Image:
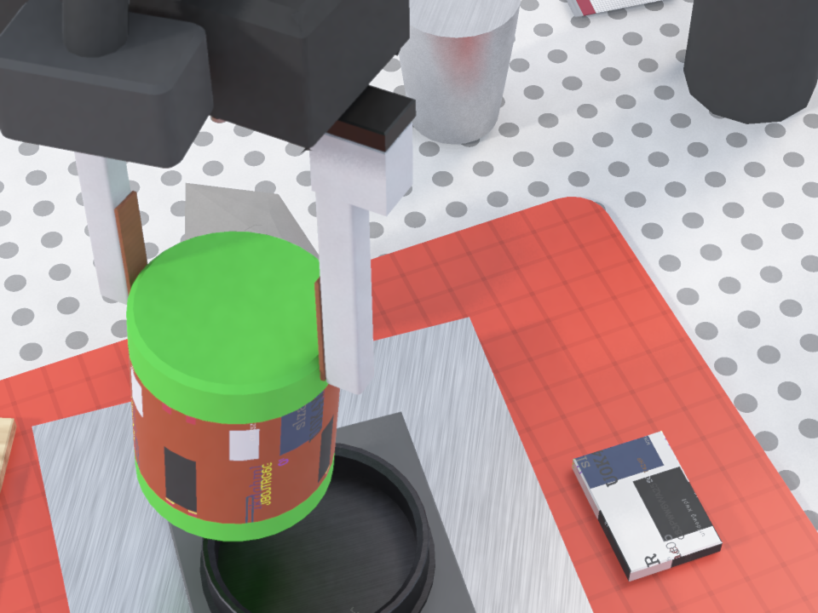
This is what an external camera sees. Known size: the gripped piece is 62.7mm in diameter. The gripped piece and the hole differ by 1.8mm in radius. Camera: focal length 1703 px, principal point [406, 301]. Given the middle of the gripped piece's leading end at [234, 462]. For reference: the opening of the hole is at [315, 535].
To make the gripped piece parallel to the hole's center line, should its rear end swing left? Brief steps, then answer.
Bottom at [234, 462]
50 mm back along its center line: [236, 362]
If it were straight, that would be at [219, 370]
The difference has a component of 17.0 px right
At about 3.4 px/mm, that's 17.0 / 3.4 = 5.0 mm
Its rear end leans asin(5.0 / 50) = 6° that way, so its bottom points left
Final answer: Yes

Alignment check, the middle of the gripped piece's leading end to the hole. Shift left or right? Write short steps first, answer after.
Bottom at [234, 462], hole at [315, 535]
Gap along the axis ≈ 25.3 mm
Pushed straight in, it lands at [241, 504]
Its miss has a component of 69.1 px left
Scale that way ≈ 3.06 px/mm
Offset = 69.1 / 3.06 = 22.6 mm
Final answer: Right

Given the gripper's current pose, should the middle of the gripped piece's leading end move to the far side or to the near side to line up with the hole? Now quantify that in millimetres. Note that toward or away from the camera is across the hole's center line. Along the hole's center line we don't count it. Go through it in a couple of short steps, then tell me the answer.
Bottom at [234, 462], hole at [315, 535]
Gap along the axis ≈ 25.3 mm
Pushed straight in, it lands at [241, 504]
Its miss has a component of 41.8 px to the far side
Scale that way ≈ 2.62 px/mm
Offset = 41.8 / 2.62 = 16.0 mm
Final answer: 16.0 mm to the near side

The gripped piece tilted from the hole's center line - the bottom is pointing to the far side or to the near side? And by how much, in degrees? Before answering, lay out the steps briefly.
If it were straight, the gripped piece would be seen about 33° from end-on
It's seen about 36° from end-on
Its rear end leans 36 - 33 = 3° to the far side, so its bottom points to the near side
Final answer: 3° to the near side

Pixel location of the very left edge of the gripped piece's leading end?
[142, 469]

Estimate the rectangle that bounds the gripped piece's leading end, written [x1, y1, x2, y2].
[142, 391, 325, 538]

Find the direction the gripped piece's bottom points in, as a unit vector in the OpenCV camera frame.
[-0.08, 0.67, 0.74]

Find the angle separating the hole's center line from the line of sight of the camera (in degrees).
31

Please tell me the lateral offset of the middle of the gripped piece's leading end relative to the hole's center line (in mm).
27.6
